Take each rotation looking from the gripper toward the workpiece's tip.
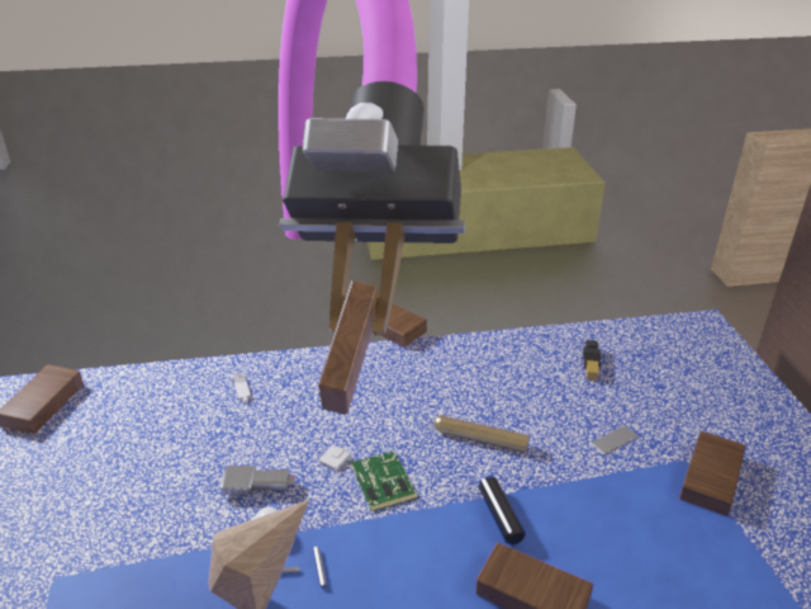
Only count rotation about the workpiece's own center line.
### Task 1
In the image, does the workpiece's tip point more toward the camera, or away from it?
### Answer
toward

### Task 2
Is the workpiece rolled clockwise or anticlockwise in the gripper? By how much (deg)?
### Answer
anticlockwise, 9 deg

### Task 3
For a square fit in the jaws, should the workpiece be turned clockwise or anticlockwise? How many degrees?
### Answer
clockwise, 9 deg
